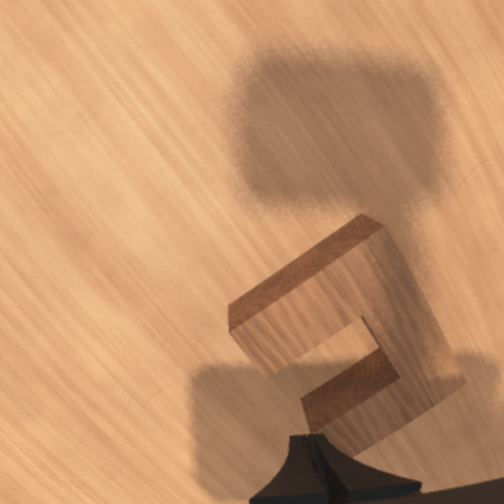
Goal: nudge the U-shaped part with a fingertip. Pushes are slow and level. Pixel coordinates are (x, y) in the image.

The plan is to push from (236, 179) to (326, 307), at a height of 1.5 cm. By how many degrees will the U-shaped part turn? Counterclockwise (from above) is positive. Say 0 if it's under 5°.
0
